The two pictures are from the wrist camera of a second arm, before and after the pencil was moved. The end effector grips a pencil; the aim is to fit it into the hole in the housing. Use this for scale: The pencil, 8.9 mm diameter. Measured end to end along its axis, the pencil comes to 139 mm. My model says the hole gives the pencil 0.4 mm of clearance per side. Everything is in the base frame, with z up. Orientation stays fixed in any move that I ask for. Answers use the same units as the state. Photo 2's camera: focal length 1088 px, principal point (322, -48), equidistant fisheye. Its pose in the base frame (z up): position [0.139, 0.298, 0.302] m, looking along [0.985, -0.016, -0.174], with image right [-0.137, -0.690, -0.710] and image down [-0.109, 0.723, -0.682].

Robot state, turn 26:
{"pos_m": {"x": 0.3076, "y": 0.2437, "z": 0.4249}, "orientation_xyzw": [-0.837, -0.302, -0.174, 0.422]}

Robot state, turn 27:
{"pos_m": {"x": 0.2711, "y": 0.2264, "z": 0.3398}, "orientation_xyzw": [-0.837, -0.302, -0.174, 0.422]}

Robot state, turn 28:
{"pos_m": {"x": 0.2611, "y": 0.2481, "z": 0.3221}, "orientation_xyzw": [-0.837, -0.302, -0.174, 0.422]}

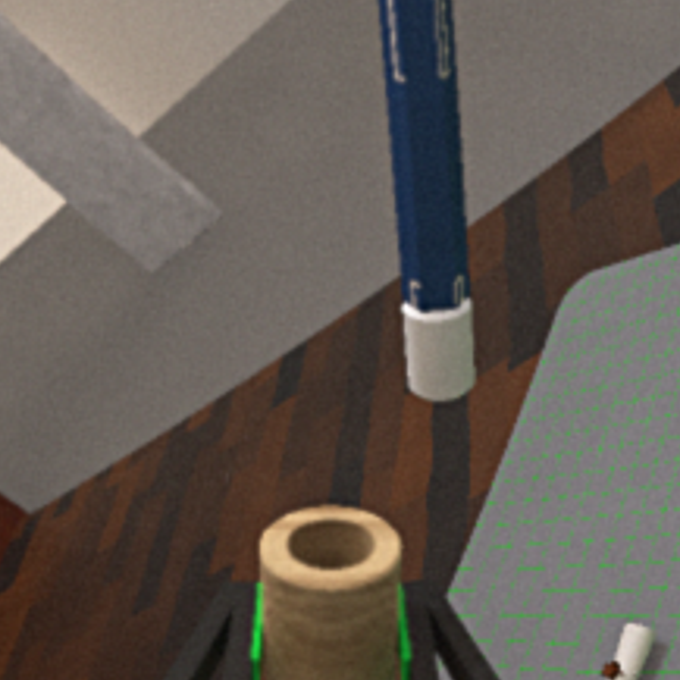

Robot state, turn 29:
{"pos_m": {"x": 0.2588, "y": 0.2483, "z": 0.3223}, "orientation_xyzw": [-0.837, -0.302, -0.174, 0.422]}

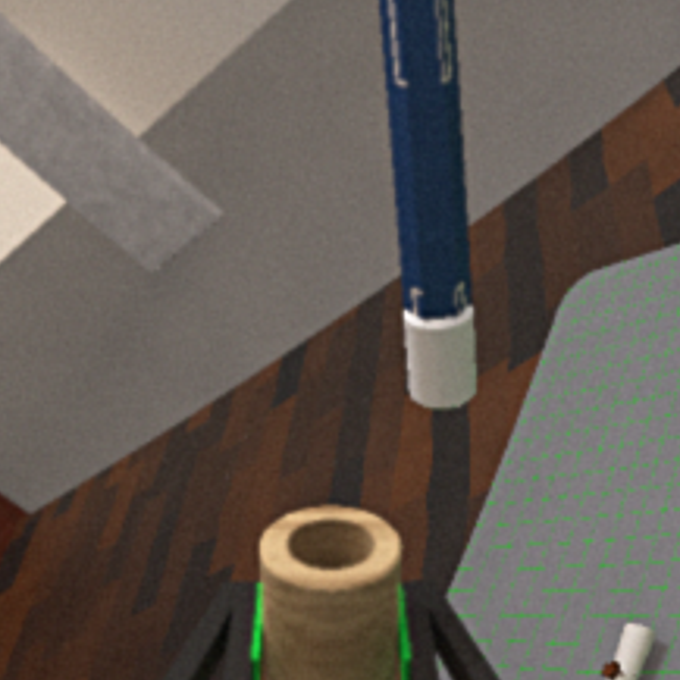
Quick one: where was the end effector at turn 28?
{"x": 0.2611, "y": 0.2481, "z": 0.3221}
